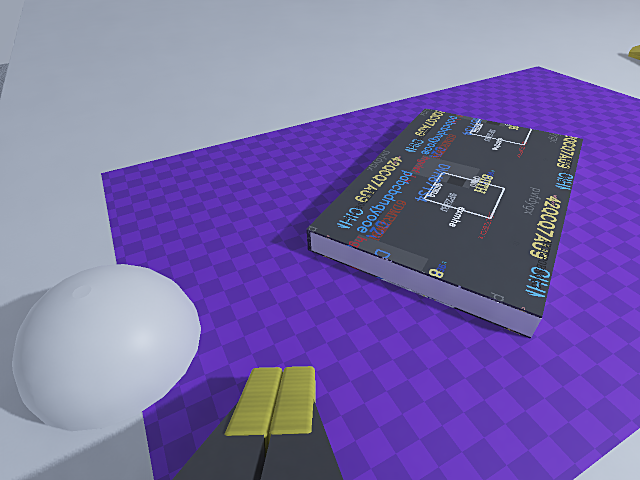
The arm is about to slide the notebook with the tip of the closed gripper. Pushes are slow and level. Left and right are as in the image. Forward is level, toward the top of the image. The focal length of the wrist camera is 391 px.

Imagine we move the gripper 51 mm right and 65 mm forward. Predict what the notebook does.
It slides along with almost no turn.

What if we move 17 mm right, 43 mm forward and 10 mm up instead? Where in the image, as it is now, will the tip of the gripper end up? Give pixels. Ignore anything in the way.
(334, 260)
